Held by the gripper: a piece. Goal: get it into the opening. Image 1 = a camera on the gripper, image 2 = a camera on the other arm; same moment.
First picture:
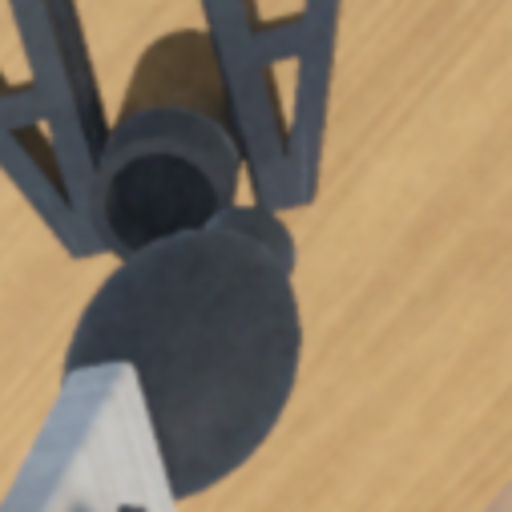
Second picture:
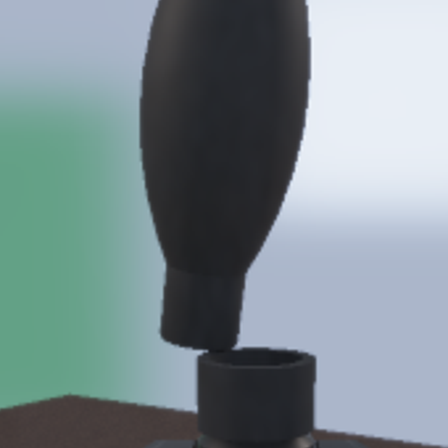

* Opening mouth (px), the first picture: [161, 206]
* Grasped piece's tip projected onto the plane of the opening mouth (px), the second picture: [198, 348]
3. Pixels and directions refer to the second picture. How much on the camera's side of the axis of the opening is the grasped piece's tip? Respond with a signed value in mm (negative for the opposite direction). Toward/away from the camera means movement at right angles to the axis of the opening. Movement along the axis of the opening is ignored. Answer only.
-6.2
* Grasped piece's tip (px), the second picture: [198, 340]
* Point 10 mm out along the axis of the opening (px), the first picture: [151, 245]
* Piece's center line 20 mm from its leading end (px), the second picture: [217, 167]
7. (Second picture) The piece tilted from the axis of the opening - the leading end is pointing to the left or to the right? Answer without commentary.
Left
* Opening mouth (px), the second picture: [256, 357]
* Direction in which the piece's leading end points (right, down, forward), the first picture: [0.20, -0.29, 0.94]
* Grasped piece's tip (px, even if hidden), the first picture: [248, 250]
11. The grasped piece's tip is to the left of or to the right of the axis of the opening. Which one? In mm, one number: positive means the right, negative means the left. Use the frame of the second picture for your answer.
-6.8
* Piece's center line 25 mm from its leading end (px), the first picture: [190, 349]
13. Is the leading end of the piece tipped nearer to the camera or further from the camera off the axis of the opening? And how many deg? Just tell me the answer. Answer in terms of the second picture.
5° further
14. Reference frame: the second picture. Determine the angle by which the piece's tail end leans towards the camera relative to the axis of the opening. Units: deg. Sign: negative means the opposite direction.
5
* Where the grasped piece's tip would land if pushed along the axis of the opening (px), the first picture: [248, 246]
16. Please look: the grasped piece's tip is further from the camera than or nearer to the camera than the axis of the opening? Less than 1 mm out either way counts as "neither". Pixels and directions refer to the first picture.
Further
